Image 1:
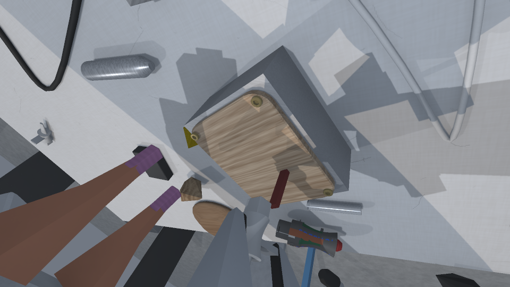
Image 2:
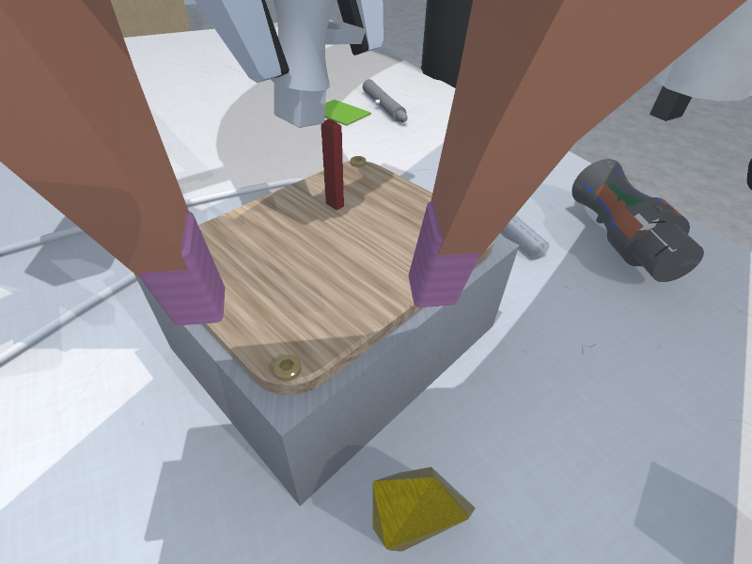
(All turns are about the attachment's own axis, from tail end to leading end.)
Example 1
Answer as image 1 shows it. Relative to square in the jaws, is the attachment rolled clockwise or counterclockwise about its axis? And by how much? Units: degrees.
0°
